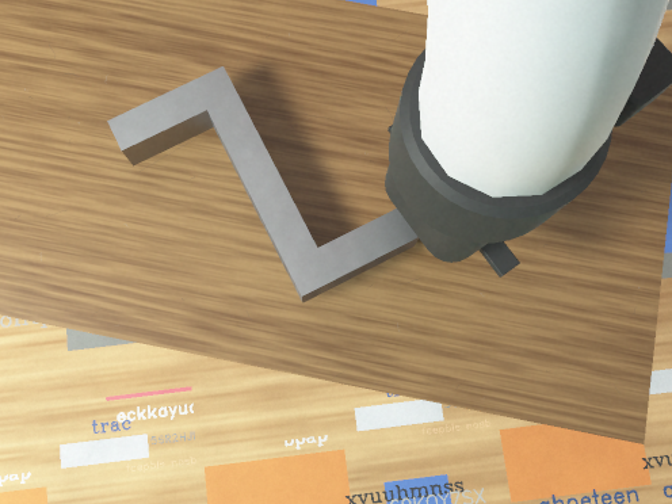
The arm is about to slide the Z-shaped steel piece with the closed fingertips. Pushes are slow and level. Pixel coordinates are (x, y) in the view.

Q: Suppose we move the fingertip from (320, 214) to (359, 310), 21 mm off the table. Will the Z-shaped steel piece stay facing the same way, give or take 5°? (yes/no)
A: no
